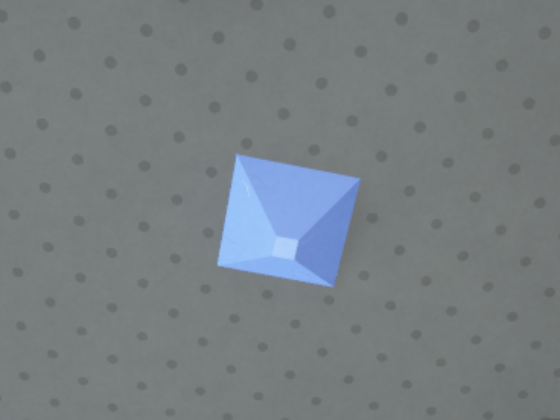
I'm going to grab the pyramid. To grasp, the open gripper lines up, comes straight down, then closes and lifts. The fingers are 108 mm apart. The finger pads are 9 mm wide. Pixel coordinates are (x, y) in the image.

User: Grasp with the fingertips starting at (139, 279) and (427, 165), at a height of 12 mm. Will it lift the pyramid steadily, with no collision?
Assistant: No.
